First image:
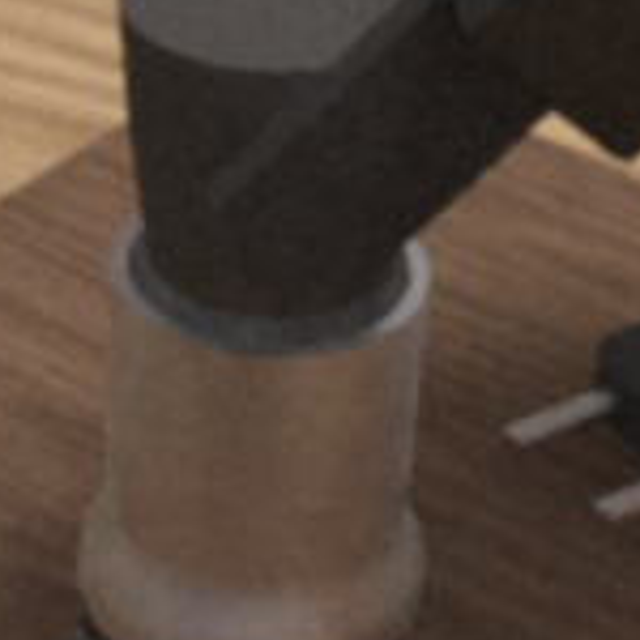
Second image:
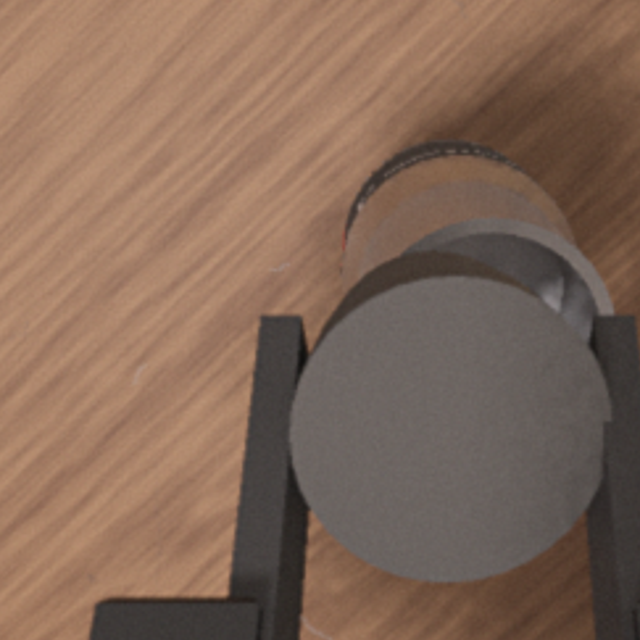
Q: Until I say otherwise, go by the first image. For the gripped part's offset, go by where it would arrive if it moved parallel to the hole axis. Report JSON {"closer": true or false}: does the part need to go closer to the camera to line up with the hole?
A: {"closer": false}
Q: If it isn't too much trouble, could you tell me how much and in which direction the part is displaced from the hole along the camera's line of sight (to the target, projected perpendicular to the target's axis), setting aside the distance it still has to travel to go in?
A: 8 mm toward the camera
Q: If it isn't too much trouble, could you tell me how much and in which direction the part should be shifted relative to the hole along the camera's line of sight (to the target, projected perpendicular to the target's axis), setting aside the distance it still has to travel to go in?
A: 8 mm away from the camera
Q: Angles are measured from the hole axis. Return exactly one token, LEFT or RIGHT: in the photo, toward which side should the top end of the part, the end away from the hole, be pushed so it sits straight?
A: RIGHT
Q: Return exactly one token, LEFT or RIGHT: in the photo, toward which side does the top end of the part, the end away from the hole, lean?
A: LEFT
